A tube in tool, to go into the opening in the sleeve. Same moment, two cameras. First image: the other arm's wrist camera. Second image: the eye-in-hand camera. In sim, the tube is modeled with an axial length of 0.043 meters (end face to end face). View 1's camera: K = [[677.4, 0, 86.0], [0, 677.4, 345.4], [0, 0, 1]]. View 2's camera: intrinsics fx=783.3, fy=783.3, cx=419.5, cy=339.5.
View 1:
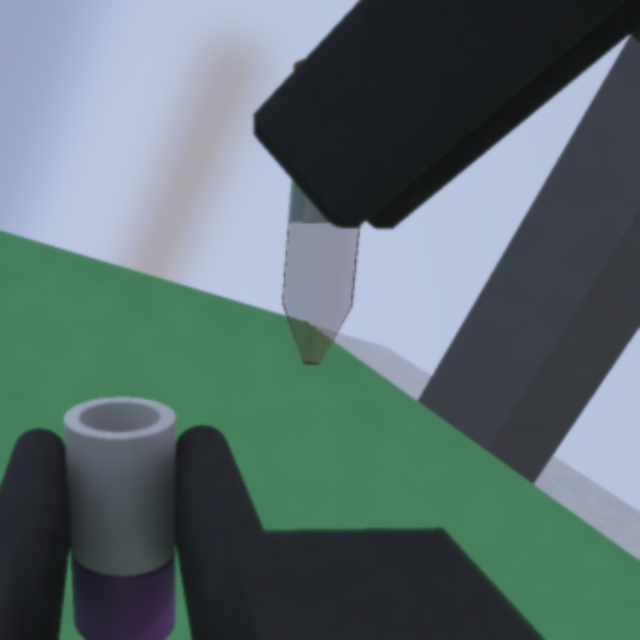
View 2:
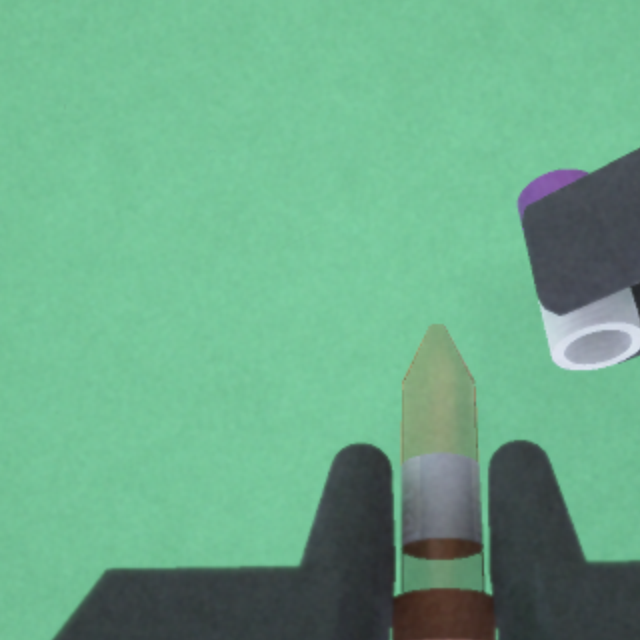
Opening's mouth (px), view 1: (119, 416)
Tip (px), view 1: (311, 363)
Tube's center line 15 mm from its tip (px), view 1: (320, 264)
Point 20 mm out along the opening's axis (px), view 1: (115, 272)
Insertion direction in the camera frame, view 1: [0.04, 0.96, 0.27]
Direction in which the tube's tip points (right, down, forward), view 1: [-0.03, 0.98, 0.18]
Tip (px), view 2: (437, 328)
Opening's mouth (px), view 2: (598, 347)
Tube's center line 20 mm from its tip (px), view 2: (440, 460)
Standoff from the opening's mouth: 3 mm
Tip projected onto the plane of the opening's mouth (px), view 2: (434, 310)
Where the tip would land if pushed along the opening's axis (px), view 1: (310, 382)

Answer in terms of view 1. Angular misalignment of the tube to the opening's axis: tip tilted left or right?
Left

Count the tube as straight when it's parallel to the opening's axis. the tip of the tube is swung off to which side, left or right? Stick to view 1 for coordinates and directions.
left

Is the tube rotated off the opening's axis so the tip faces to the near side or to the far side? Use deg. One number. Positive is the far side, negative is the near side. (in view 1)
-6

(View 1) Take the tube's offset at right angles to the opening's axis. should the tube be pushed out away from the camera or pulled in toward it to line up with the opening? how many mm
pulled in toward the camera, 17 mm

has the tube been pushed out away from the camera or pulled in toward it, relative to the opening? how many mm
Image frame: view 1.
pushed out away from the camera, 17 mm

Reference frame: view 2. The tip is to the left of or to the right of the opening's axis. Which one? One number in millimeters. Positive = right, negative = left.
-23

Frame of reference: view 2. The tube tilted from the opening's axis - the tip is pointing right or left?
Right

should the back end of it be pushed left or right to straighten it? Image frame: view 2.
right
